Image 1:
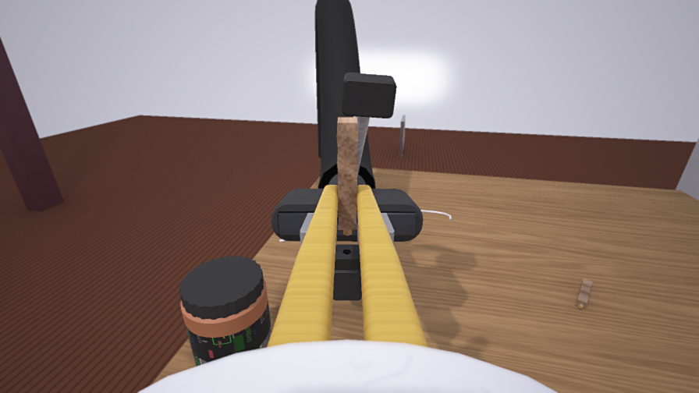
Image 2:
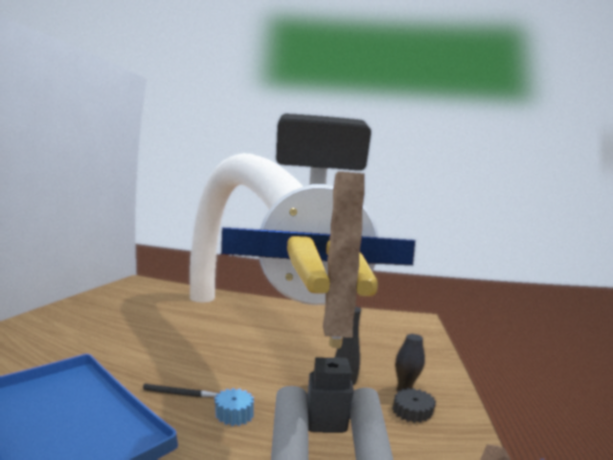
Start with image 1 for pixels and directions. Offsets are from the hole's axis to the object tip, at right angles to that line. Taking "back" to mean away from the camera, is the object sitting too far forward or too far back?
too far back
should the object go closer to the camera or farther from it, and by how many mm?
closer to the camera, 2.8 mm
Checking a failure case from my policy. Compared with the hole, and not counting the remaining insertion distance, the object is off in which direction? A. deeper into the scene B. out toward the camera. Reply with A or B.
A
